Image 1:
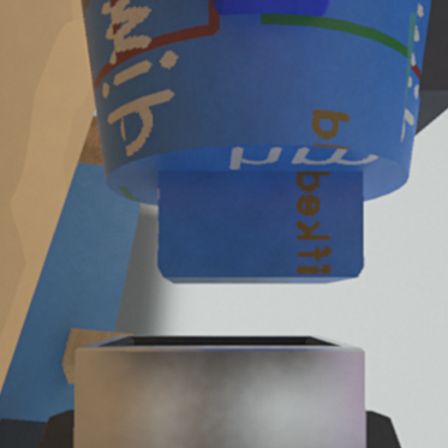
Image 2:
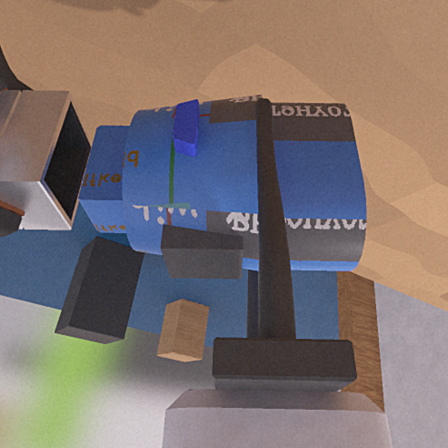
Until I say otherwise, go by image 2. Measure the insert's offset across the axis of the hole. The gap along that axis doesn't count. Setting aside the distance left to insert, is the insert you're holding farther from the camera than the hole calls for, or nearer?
Nearer
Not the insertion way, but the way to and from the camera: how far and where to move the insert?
1.4 mm farther from the camera
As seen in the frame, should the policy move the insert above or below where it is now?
Above
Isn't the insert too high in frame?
No
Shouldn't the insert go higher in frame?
Yes
